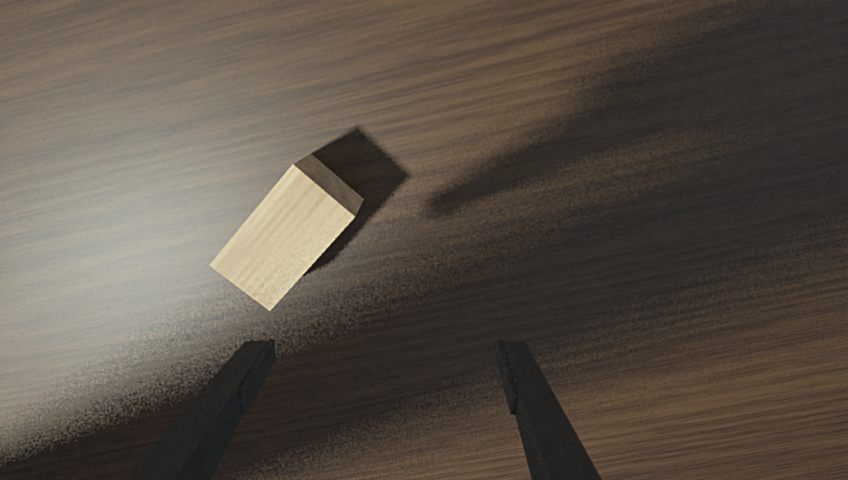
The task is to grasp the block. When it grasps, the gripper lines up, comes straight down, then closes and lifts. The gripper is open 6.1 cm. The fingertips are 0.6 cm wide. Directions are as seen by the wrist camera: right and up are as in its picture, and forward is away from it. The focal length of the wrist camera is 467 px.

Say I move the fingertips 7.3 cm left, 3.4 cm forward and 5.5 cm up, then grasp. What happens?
A finger hits the block on the way in.

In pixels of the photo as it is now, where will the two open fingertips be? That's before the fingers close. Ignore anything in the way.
[98, 168] and [272, 168]

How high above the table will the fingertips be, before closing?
1.4 cm
